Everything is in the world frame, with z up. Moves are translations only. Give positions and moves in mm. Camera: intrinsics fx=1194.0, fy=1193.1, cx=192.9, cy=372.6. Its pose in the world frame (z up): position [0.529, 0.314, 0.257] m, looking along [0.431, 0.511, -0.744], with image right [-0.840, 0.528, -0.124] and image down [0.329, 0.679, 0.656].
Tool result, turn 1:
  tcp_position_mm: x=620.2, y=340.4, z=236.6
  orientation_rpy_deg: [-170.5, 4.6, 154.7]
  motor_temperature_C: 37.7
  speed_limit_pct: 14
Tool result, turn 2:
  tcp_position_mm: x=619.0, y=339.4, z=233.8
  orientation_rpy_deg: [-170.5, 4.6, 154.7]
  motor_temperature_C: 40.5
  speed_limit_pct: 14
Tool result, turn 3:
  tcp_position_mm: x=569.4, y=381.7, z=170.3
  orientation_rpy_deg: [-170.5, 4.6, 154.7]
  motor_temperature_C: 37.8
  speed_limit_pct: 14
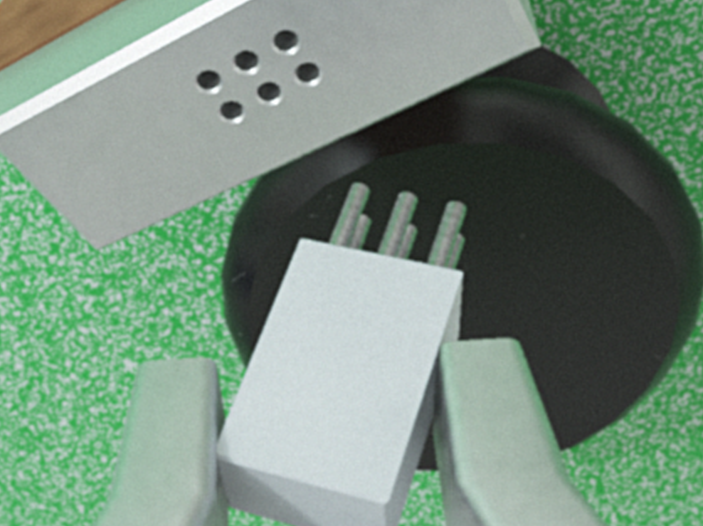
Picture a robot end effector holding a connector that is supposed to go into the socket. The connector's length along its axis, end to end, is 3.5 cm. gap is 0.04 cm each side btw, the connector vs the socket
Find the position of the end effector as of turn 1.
x=620.2, y=340.4, z=236.6

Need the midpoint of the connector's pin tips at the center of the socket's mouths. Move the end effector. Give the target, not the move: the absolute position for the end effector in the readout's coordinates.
x=581.2, y=367.7, z=153.0
